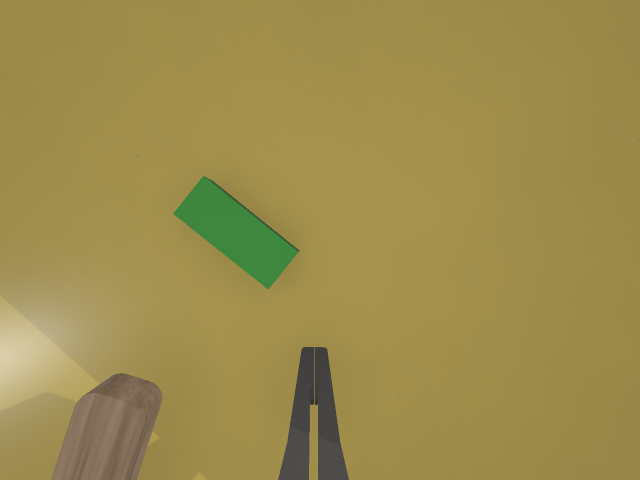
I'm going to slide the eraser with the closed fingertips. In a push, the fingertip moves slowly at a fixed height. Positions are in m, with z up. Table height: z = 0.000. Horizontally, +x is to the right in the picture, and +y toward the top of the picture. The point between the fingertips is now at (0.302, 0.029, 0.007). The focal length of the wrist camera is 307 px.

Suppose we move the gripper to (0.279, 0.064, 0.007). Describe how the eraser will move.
It slides along with almost no turn.
